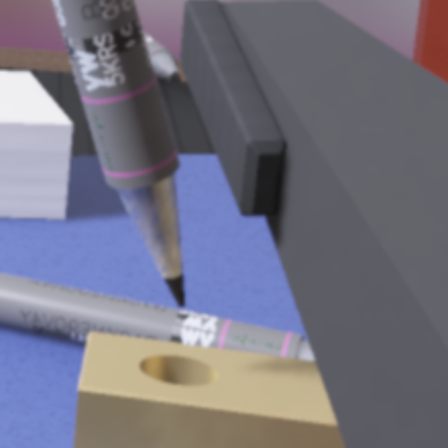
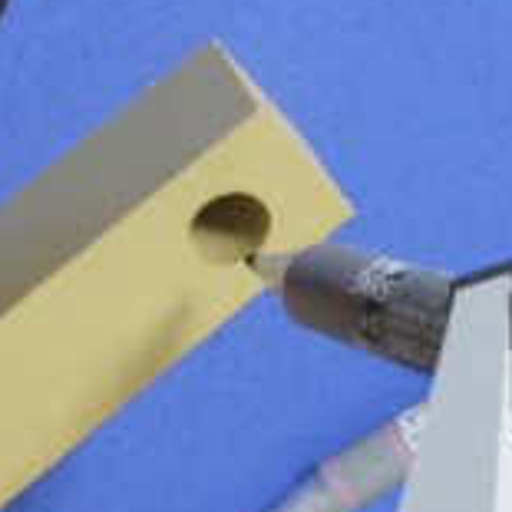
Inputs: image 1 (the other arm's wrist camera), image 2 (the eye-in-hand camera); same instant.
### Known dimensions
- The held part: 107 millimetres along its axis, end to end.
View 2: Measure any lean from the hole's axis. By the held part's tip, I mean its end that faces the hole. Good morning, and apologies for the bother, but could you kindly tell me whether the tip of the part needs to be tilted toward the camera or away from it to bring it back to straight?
Toward
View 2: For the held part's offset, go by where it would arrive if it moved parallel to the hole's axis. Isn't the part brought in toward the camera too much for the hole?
Yes
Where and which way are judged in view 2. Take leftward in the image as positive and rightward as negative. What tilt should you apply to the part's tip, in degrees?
-17°
